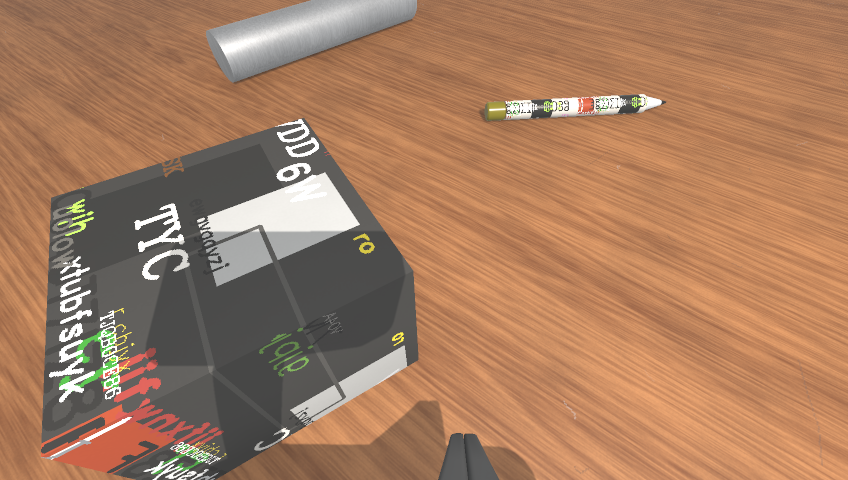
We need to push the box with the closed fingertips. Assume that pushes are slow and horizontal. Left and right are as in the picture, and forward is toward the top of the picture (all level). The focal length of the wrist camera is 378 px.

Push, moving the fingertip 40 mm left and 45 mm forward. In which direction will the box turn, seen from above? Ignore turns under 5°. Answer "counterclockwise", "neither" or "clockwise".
counterclockwise

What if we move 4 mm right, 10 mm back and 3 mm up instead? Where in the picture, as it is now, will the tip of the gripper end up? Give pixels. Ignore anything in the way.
(480, 478)

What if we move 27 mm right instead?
(552, 440)
